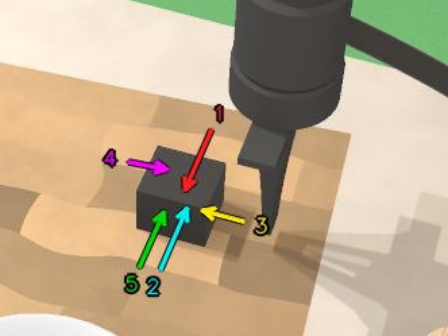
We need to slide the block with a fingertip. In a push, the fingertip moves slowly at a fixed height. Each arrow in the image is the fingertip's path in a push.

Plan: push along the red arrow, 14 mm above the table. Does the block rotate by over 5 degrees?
No.
